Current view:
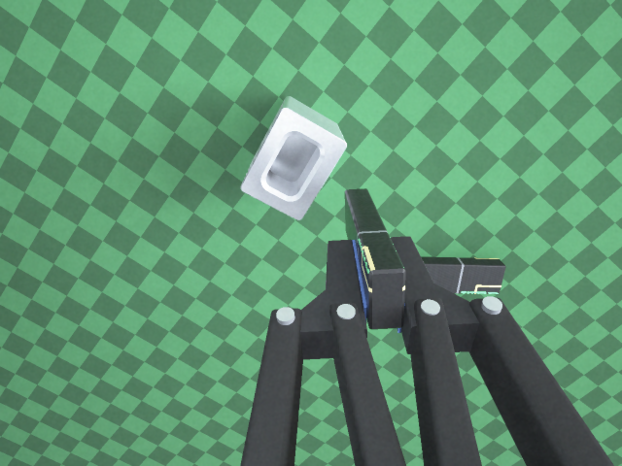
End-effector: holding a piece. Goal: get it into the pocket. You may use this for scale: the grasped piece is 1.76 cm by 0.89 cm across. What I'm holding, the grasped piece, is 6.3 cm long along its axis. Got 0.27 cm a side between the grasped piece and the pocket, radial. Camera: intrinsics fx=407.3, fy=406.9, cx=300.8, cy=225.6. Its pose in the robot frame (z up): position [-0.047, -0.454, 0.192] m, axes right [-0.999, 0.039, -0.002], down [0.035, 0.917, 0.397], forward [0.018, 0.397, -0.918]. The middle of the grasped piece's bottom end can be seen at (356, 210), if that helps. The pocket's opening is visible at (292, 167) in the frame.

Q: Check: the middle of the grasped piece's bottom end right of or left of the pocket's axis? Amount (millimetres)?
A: 22 mm right
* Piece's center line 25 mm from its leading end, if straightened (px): (365, 237)
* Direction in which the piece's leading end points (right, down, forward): [0.00, -0.40, 0.92]
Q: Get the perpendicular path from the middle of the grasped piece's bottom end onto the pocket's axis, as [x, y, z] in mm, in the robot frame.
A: [24.1, -17.0, 0.0]
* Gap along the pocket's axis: 3 mm
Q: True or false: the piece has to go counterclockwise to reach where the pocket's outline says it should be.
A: False.
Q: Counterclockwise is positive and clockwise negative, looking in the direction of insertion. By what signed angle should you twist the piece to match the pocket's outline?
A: -33°
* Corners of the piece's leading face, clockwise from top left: (346, 190), (365, 189), (365, 228), (347, 229)
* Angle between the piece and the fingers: 15°
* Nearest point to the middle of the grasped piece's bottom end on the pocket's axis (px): (292, 169)
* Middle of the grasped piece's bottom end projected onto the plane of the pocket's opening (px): (355, 206)
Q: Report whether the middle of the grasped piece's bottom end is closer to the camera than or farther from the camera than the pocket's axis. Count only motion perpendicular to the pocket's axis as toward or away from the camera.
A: Farther
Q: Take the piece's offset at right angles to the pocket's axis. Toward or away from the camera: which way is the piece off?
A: Away from the camera
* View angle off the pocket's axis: 15°
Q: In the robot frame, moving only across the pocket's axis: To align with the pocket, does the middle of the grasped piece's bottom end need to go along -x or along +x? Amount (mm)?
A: 24 mm +x
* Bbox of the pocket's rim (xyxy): [265, 135, 319, 197]
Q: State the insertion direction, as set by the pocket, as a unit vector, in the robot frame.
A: [0.00, 0.00, -1.00]
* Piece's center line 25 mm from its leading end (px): (365, 237)
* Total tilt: 0°
